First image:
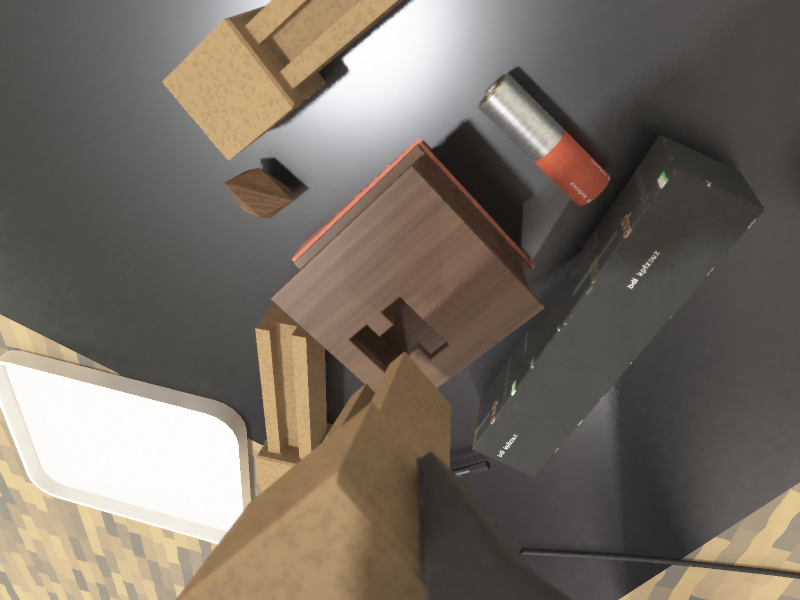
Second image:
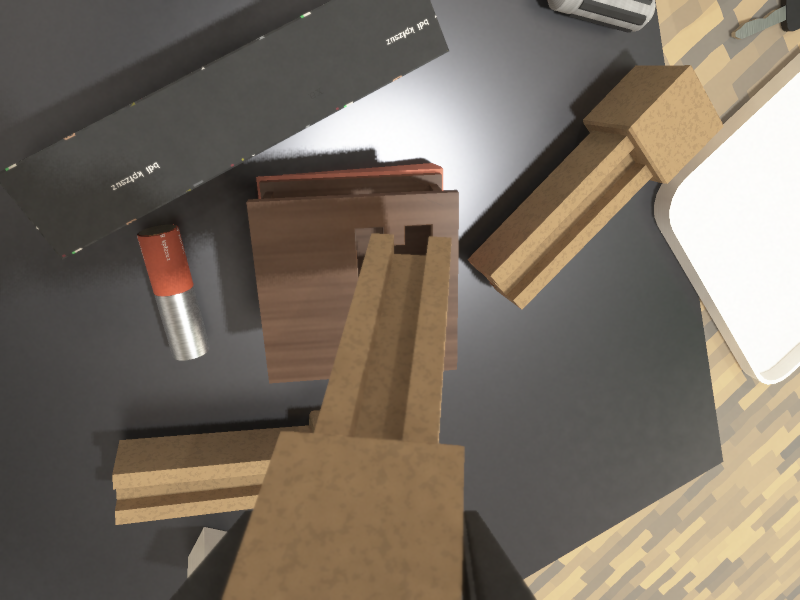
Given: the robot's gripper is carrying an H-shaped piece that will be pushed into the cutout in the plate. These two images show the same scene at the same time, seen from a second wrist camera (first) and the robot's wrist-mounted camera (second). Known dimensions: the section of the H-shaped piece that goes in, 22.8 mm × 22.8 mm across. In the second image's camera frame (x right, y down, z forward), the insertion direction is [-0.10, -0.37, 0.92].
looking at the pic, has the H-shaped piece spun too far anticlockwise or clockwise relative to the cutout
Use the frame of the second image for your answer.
clockwise
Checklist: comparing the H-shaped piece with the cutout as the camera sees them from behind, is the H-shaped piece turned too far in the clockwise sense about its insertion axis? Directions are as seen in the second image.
Yes
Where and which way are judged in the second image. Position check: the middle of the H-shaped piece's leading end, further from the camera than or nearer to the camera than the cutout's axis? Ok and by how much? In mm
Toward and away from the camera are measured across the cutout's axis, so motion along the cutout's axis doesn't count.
5.7 mm nearer
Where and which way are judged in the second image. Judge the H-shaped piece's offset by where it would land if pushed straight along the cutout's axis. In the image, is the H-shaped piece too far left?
No
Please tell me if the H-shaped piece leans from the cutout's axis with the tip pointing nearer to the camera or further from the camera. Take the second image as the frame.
nearer
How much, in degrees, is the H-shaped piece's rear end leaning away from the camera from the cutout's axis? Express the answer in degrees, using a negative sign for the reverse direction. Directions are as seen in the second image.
10
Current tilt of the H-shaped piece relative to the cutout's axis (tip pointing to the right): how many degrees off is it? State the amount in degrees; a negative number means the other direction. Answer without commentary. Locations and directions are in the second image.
16
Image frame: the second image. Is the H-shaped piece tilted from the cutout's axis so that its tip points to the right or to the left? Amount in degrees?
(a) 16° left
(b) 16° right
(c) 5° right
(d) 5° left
b
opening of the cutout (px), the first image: (398, 342)
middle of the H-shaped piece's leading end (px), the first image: (401, 400)
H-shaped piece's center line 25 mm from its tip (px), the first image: (393, 425)
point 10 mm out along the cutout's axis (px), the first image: (396, 356)
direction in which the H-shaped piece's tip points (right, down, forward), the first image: [0.09, -0.11, 0.99]
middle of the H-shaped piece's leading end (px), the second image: (410, 269)
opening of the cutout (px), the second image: (395, 263)
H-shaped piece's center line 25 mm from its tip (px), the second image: (402, 321)
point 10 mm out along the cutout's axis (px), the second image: (397, 272)
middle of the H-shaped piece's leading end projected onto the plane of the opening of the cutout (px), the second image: (401, 244)
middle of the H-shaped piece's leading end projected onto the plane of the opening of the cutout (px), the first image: (406, 358)
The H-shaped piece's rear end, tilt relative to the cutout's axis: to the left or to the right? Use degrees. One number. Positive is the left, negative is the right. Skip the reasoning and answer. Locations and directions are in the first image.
3
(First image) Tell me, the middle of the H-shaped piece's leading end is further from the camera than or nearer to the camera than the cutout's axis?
further
